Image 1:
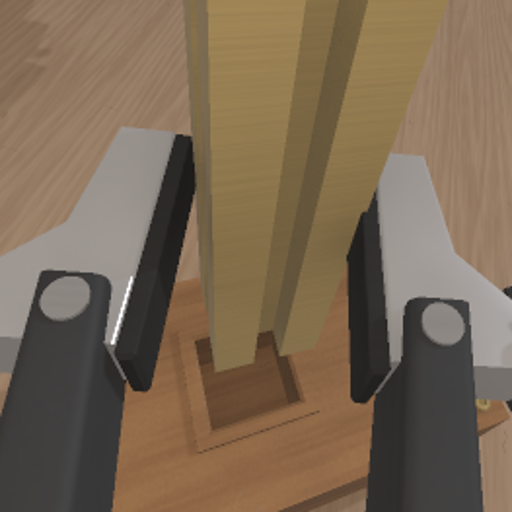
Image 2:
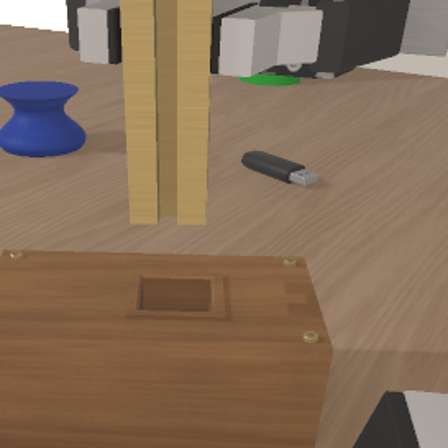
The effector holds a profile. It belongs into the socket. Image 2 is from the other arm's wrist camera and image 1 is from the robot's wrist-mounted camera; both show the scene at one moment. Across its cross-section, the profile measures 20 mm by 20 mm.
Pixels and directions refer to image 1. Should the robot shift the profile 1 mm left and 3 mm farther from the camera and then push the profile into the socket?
Not yet. That move goes the wrong way. Roll the profile 3° counterclockwise, as seen from its top. Shift the profile 1 mm left and 3 mm closer to the camera. Then slide it straight in.
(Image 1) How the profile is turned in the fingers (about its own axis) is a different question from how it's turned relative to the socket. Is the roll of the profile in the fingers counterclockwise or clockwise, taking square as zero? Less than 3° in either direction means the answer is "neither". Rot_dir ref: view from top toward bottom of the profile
Counterclockwise
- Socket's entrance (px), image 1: (246, 368)
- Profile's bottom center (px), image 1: (255, 312)
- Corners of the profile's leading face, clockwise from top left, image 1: (200, 279), (289, 262), (314, 348), (215, 372)
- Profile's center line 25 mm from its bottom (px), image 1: (263, 250)
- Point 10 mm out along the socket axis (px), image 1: (247, 354)
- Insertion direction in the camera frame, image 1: [-0.13, 0.64, 0.75]
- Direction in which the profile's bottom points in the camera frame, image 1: [-0.15, 0.65, 0.75]
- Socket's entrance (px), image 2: (176, 292)
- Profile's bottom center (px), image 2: (170, 210)
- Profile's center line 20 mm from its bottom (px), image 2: (169, 134)
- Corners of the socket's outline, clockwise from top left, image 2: (143, 275), (211, 277), (212, 310), (138, 308)
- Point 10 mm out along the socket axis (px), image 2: (177, 261)
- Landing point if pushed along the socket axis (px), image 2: (169, 295)
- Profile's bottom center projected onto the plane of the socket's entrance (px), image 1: (252, 357)
